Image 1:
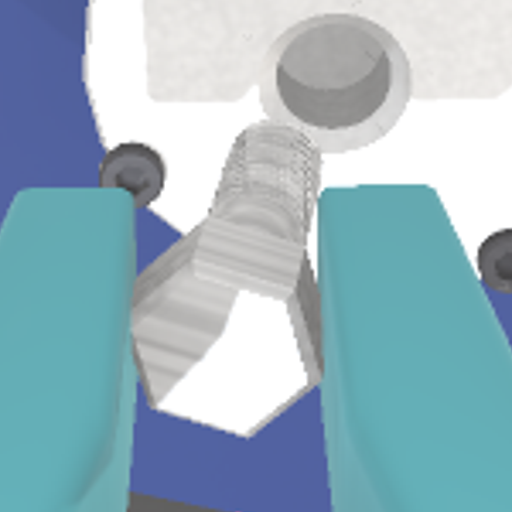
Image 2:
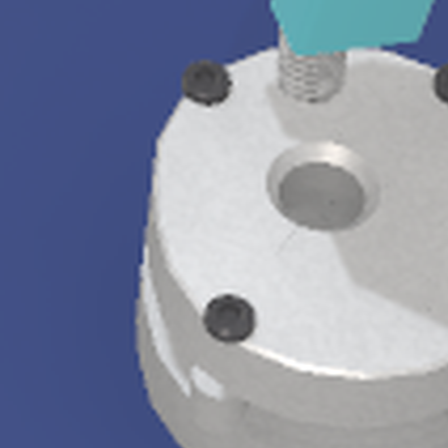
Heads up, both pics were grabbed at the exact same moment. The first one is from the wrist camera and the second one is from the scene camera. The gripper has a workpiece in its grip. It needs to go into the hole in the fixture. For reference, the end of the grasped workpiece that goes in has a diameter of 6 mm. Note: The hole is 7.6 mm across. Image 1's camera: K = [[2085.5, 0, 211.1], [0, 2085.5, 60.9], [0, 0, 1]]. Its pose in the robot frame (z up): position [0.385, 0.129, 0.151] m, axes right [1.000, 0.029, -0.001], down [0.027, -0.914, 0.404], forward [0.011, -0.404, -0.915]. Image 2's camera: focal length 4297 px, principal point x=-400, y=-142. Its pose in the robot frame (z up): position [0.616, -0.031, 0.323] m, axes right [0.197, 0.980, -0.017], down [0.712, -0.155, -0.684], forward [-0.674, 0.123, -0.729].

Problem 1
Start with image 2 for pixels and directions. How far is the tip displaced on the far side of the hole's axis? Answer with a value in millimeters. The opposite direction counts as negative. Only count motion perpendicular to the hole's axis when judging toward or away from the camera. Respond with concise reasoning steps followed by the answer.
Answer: Image 2: tip at x=309, y=84, hole at x=323, y=186
Image 1: tip at x=276, y=160, hole at x=334, y=84
Let g be the gap along the axis, d the offset away from image 2's camera, and s the offset to the right in image 2
s ≈ -2.5 mm
In image 2 it looks 8.4 mm out along the axis: 0.64 g + 0.77 d = 8.4
In image 1 it looks 4.2 mm out along the axis: 0.42 g - 0.51 d - 0.75 s = 4.2
Solving: g = 9.3 mm, d = 3.1 mm
So: +3.1
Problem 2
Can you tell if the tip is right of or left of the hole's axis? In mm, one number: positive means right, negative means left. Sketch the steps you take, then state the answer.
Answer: Tip at x=309, y=84, hole at x=323, y=186
Gap along the axis ≈ 9.3 mm
Pushed straight in, it lands at x=298, y=153
Its miss has a component of 29.4 px left
Scale that way ≈ 11.53 px/mm
Offset = 29.4 / 11.53 = 2.5 mm
So: -2.5
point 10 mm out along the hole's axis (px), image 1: x=343, y=153
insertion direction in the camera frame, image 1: [0.00, -0.40, 0.91]
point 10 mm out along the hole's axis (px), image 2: x=335, y=112
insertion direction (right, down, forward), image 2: [0.02, 0.68, 0.73]
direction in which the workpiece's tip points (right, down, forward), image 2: [0.04, 0.79, 0.61]
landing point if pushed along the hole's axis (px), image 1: x=272, y=96
